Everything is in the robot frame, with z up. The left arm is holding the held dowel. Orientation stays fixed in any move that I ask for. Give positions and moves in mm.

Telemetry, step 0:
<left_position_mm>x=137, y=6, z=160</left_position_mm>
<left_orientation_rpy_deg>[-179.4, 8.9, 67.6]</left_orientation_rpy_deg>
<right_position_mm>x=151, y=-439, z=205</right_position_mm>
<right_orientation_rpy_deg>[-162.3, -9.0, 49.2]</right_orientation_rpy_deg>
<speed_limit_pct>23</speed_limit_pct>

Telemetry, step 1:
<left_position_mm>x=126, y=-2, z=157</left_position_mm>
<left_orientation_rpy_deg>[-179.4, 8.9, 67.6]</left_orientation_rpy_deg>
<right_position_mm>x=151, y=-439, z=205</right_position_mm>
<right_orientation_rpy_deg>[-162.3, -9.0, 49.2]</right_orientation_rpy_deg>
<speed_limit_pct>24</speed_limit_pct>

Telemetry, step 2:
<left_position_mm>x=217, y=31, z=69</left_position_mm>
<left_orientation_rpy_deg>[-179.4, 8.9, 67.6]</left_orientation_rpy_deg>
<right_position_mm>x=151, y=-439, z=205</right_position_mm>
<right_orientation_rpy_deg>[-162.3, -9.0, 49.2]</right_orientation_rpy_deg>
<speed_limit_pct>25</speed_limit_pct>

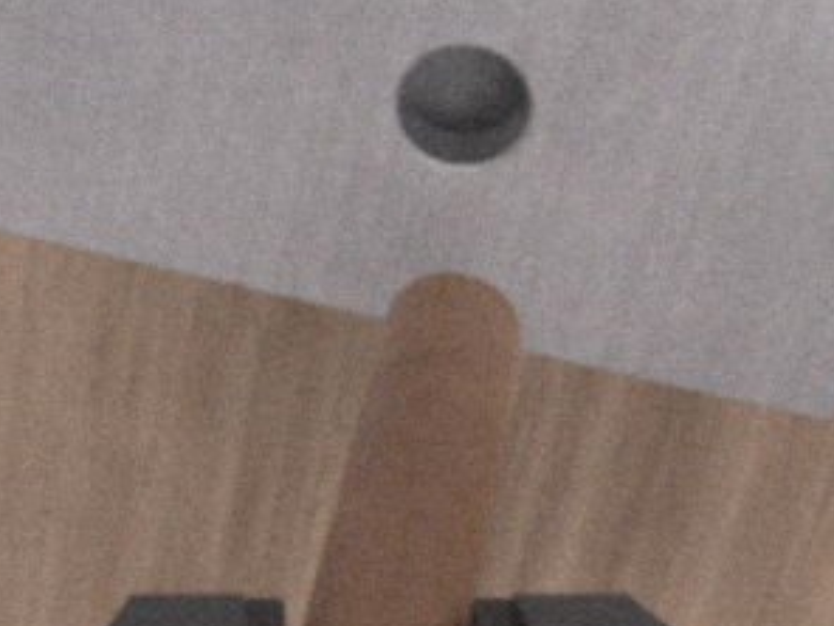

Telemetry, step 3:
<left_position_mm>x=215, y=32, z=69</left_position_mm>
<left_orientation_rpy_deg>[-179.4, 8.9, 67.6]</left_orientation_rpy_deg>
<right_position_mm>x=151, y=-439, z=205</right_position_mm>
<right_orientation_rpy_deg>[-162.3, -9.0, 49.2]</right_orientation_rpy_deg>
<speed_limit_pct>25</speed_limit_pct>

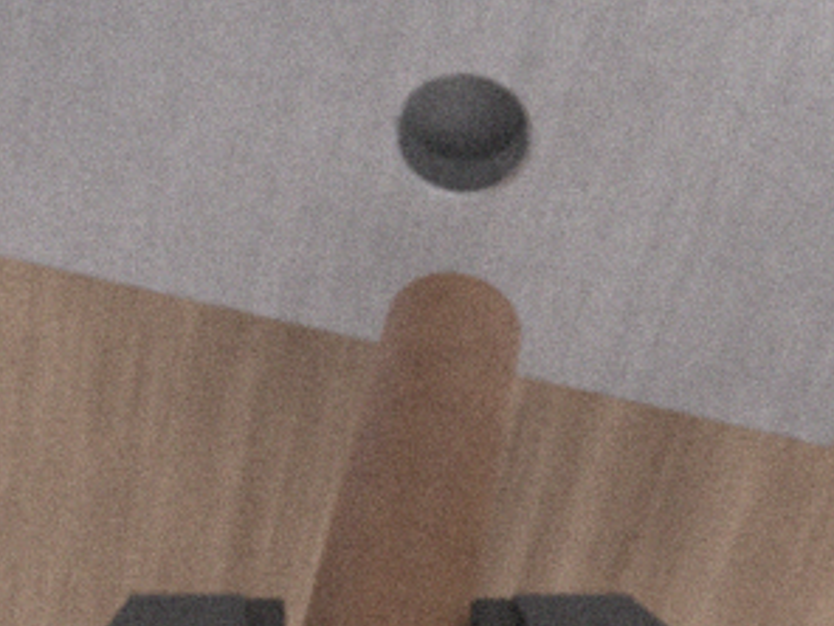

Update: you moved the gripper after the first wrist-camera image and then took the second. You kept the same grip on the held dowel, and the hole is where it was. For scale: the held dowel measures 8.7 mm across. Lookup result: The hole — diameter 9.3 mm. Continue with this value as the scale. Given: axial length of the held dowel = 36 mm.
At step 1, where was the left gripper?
x=126, y=-2, z=157
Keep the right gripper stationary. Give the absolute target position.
x=151, y=-439, z=205
